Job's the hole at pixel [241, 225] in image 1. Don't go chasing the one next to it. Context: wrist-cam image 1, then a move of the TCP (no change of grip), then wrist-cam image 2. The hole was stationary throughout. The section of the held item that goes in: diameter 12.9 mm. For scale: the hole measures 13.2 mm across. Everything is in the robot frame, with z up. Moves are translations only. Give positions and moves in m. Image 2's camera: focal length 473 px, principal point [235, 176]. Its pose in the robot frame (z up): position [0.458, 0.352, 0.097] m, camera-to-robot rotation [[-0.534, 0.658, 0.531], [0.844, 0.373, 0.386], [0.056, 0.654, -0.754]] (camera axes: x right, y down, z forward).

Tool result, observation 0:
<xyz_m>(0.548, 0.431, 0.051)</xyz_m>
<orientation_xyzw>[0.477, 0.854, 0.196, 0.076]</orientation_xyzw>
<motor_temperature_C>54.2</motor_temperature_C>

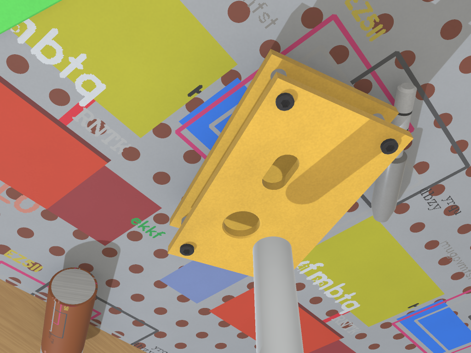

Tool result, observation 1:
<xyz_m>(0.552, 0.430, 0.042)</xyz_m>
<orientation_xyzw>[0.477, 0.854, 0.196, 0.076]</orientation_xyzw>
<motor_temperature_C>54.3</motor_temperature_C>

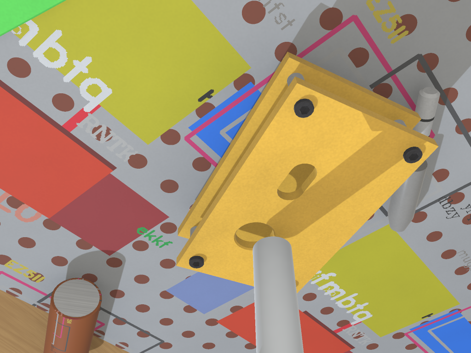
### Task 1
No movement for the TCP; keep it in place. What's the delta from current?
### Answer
(0.000, 0.000, 0.000)
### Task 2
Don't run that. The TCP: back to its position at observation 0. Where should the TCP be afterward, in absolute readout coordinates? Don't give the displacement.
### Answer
(0.548, 0.431, 0.051)
